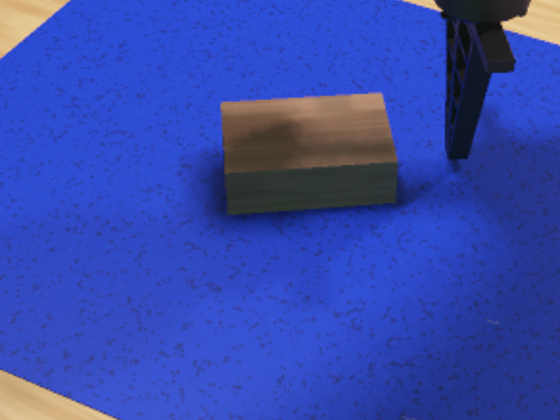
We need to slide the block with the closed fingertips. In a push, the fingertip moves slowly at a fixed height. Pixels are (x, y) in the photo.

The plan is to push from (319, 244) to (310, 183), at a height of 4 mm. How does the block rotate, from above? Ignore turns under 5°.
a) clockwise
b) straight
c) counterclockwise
b
